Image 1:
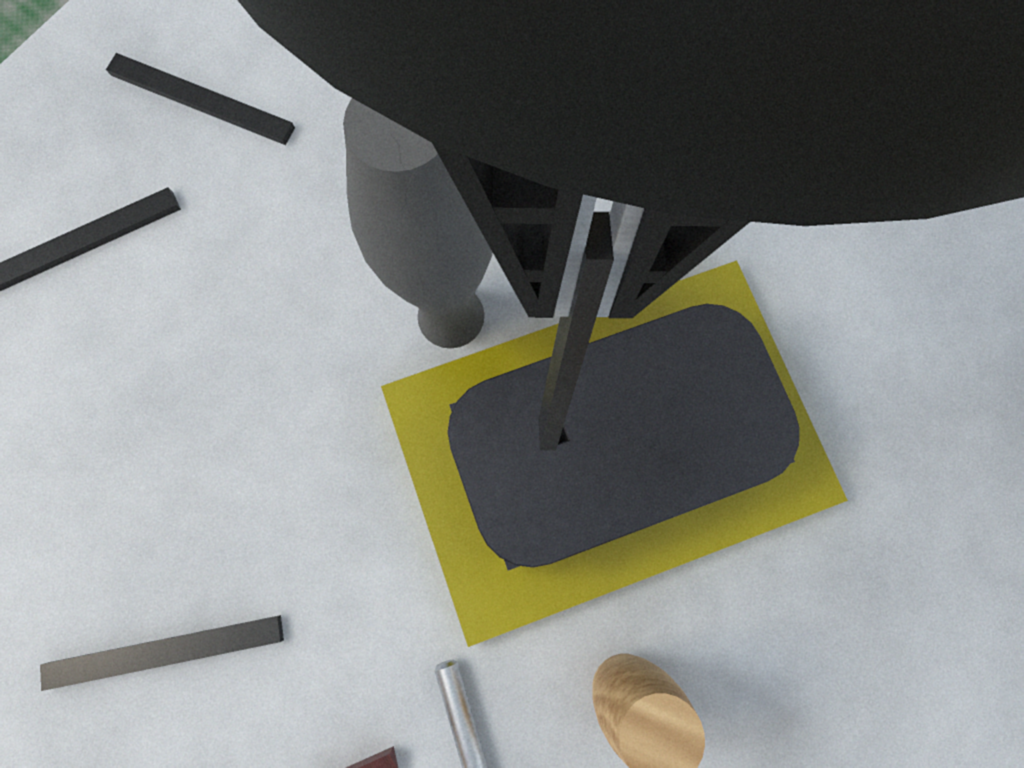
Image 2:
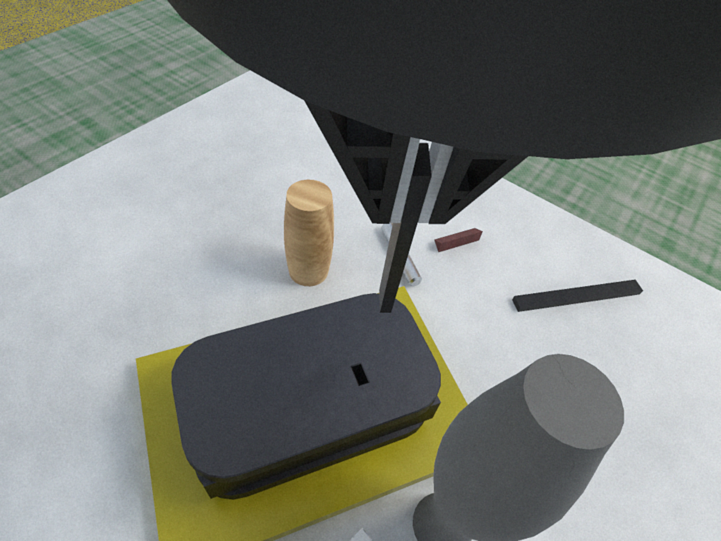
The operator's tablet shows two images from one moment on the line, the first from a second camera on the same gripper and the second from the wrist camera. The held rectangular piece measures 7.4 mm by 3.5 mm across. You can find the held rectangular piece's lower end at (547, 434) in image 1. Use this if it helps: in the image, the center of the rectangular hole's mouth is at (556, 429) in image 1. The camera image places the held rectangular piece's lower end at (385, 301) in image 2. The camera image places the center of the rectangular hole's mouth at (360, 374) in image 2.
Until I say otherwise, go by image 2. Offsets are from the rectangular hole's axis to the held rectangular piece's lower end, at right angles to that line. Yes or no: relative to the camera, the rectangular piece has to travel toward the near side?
Yes

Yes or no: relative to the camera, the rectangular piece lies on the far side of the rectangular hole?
Yes

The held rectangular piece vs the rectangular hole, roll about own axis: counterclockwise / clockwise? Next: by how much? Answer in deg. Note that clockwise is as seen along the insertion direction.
clockwise, 19 deg

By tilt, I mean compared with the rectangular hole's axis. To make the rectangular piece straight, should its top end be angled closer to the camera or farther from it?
It should be angled farther from the camera.

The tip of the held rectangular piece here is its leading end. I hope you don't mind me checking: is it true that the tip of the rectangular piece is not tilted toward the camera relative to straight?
Yes
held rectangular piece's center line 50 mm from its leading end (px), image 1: (577, 314)
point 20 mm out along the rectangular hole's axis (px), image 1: (562, 416)
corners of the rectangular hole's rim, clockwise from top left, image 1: (545, 418), (558, 413), (568, 440), (555, 444)
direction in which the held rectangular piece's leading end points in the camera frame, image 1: [-0.05, 0.43, 0.90]
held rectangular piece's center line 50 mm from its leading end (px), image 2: (406, 215)
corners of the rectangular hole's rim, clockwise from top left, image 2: (351, 366), (361, 363), (368, 381), (359, 385)
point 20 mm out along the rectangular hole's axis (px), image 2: (365, 346)
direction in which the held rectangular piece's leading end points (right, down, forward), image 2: [-0.05, 0.43, 0.90]
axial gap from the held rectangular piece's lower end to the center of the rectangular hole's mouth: 36.3 mm
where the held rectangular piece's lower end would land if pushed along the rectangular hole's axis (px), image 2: (372, 358)
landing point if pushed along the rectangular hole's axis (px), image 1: (540, 453)

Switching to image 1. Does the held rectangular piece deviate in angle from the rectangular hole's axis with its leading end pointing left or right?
left

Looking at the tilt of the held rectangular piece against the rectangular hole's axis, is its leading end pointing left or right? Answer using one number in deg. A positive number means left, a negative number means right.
+3
